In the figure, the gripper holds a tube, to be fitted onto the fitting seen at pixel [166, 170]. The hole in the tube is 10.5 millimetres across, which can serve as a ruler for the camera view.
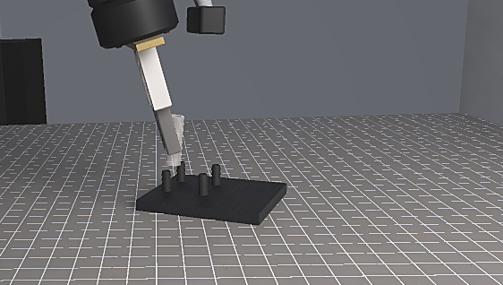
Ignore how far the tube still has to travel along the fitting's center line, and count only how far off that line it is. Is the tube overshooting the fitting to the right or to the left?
right

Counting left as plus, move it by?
6.1 mm

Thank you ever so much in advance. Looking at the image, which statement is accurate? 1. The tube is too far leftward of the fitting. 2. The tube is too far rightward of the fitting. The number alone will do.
2

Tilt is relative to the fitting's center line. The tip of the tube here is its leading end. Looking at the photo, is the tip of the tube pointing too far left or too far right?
It's pointing too far left.

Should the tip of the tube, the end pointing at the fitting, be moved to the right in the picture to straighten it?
Yes

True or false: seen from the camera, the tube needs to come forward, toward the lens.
False

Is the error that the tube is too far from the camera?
No
